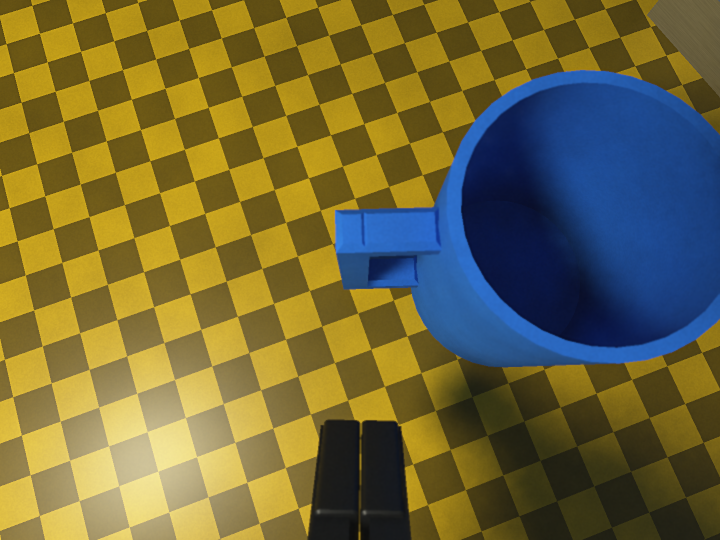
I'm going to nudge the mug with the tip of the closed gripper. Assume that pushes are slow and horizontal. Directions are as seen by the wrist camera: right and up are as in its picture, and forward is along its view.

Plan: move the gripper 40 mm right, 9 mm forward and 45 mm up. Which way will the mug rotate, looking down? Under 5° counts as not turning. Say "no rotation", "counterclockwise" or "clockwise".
no rotation

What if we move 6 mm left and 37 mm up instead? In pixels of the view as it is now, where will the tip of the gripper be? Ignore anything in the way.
(337, 316)

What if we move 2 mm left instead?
(353, 448)

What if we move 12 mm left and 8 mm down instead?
(316, 479)
